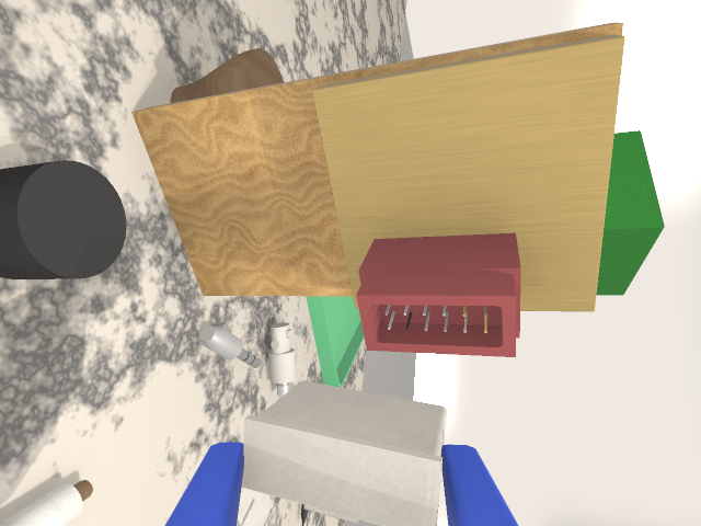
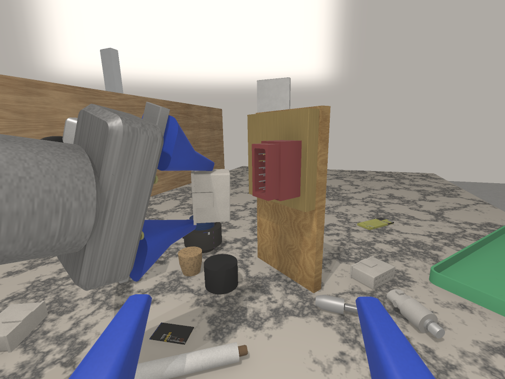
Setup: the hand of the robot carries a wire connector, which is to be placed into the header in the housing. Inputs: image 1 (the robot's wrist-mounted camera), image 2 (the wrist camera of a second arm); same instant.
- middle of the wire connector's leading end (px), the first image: [367, 419]
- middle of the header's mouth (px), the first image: [434, 325]
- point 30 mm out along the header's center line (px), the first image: [422, 398]
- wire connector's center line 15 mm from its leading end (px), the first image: [351, 446]
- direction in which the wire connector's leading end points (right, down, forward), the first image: [0.30, -0.05, 0.95]
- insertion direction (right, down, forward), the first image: [0.28, -0.49, 0.83]
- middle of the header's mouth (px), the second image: [259, 171]
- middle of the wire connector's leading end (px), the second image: [229, 195]
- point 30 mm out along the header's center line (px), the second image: [229, 176]
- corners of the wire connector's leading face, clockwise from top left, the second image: [228, 168], [230, 173], [230, 222], [228, 214]
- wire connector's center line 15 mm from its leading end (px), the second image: [209, 195]
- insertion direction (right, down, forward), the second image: [0.81, -0.15, 0.57]
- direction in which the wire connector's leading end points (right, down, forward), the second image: [0.98, -0.03, 0.17]
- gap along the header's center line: 34 mm
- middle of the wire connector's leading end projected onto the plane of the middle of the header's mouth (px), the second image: [263, 188]
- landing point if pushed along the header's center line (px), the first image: [391, 336]

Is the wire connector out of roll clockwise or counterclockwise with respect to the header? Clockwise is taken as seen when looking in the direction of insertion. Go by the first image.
clockwise

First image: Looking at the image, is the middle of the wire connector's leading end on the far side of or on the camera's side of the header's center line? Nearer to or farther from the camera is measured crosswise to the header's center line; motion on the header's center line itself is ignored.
far side

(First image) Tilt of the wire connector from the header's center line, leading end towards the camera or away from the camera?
away

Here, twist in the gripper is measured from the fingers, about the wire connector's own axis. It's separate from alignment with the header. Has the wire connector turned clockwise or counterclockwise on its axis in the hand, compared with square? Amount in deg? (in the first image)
4° clockwise

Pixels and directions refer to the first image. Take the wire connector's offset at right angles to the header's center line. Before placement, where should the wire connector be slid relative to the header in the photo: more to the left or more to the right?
It should be slid more to the right.

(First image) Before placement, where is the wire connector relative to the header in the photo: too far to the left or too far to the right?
It's too far to the left.

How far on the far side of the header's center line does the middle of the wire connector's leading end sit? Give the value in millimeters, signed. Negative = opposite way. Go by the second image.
-1

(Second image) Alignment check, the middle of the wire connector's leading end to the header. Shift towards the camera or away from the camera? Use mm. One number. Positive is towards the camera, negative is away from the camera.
-1
